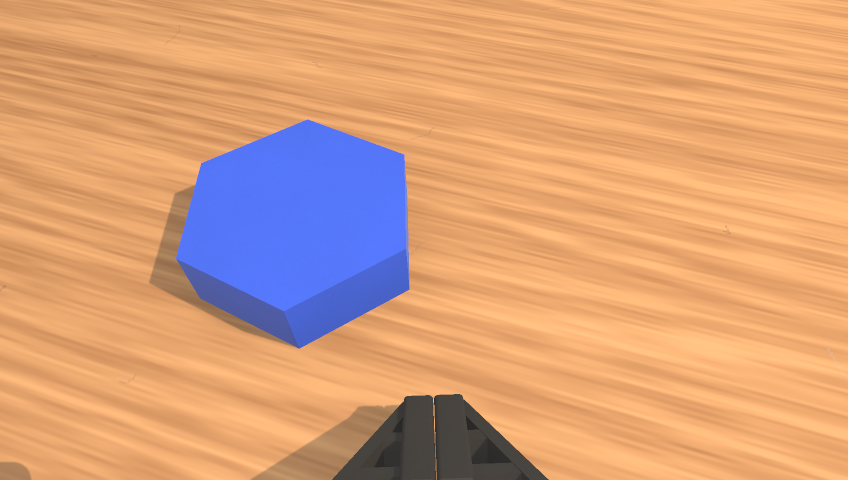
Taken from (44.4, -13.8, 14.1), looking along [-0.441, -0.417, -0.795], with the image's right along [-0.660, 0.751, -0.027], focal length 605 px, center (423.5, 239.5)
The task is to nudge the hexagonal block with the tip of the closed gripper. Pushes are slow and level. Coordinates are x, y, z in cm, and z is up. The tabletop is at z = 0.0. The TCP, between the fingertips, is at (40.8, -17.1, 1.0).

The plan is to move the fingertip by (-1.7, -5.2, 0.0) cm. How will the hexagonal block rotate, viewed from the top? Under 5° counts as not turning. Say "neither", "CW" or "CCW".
neither

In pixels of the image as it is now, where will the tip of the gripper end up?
(330, 255)

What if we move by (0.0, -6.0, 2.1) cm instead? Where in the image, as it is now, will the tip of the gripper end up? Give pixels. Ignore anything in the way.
(240, 229)

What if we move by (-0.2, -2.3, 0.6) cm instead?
(362, 345)
